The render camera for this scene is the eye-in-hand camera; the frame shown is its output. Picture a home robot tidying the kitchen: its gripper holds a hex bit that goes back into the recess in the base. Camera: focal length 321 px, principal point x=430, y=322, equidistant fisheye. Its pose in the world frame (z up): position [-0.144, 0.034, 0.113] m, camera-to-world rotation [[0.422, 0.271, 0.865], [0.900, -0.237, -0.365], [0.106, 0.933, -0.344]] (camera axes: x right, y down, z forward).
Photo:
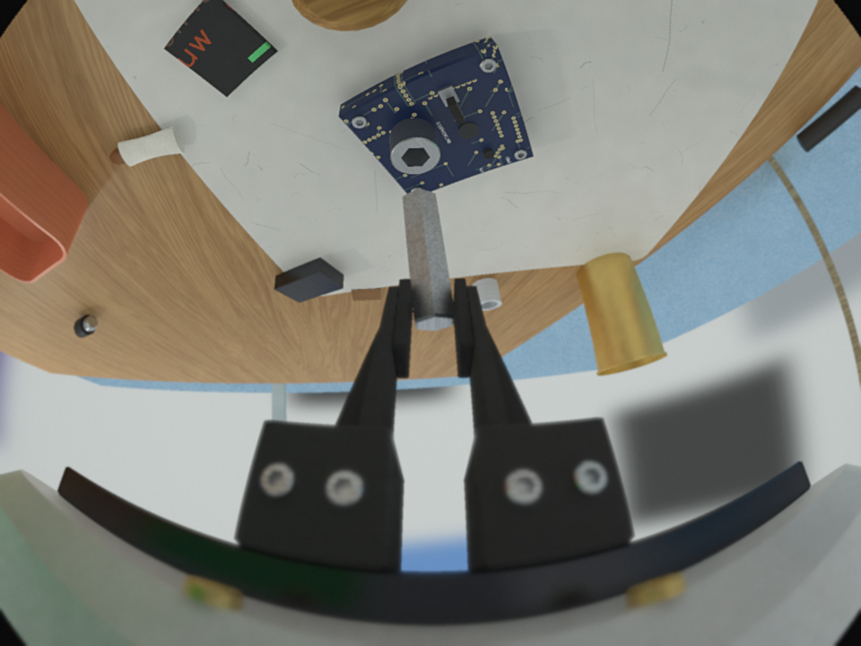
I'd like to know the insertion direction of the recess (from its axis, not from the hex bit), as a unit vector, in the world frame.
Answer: [0.00, 0.00, -1.00]
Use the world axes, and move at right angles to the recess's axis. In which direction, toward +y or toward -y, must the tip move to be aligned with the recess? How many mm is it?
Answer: 4 mm -y
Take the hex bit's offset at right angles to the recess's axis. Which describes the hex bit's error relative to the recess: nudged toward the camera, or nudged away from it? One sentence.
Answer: It's nudged toward the camera.
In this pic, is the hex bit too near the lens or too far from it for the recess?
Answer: Too near
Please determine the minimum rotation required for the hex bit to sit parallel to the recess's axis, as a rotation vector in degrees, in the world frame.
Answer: [0, 0, 0]
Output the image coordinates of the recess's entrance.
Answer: x=415, y=157
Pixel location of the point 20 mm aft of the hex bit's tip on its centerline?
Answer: x=427, y=263
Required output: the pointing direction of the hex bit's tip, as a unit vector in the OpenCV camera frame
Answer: [-0.11, -0.93, 0.35]
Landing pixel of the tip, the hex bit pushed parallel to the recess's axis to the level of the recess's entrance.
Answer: x=410, y=132
